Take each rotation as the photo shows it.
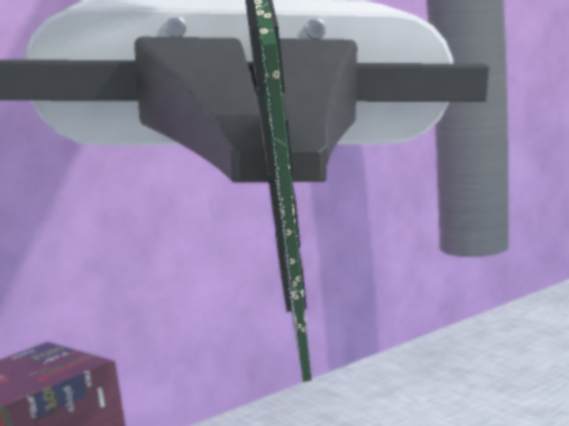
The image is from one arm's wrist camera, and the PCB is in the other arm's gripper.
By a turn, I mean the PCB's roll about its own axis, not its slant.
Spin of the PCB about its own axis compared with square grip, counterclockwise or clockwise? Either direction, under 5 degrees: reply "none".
Counterclockwise
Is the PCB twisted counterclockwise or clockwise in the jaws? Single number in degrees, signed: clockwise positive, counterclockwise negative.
-7
